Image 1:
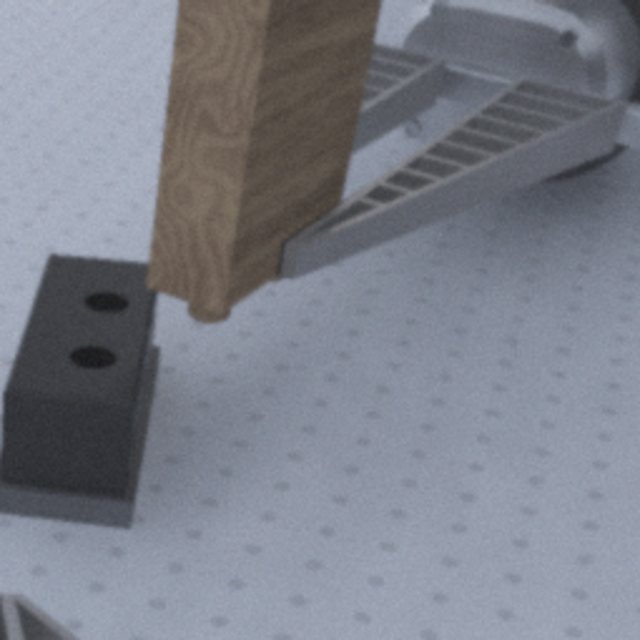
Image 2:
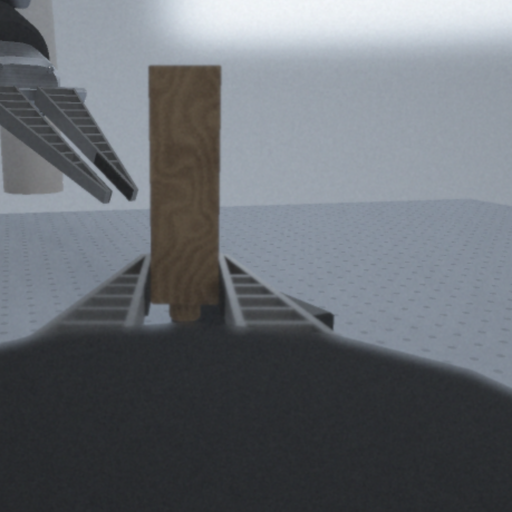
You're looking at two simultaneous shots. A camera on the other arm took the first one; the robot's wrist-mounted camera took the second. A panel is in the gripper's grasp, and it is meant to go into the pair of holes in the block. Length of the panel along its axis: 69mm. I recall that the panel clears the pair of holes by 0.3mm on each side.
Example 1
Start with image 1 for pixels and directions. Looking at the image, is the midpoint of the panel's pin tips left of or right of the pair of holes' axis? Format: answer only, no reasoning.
Right

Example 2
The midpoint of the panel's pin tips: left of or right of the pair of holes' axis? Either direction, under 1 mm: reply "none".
Right

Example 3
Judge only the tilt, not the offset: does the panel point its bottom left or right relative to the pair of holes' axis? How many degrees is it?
0°

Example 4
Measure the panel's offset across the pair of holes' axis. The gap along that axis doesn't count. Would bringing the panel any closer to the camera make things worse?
No

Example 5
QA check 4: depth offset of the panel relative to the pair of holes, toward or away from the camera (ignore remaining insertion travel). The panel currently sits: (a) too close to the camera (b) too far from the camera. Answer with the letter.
b

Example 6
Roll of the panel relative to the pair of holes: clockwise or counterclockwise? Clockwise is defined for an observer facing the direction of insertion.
Clockwise

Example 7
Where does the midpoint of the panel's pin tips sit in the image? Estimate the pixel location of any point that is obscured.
[238, 294]

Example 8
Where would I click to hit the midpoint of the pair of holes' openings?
[100, 329]

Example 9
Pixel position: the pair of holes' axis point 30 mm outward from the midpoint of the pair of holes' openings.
[111, 191]

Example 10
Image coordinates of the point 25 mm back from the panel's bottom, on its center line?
[256, 181]

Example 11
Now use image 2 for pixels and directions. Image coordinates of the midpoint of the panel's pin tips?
[184, 304]

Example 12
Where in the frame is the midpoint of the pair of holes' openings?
[233, 292]

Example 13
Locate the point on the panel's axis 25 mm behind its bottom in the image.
[184, 225]

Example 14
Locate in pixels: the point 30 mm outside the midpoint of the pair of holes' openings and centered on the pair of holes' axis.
[235, 207]

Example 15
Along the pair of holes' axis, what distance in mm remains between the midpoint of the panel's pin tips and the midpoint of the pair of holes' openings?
3.4 mm

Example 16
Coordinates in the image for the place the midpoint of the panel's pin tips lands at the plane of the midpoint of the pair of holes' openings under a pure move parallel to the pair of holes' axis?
[184, 315]

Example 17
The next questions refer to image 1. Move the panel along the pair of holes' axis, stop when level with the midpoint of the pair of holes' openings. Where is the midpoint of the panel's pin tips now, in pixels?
[236, 308]

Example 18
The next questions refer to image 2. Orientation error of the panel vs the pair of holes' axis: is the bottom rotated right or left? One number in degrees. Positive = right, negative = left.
0
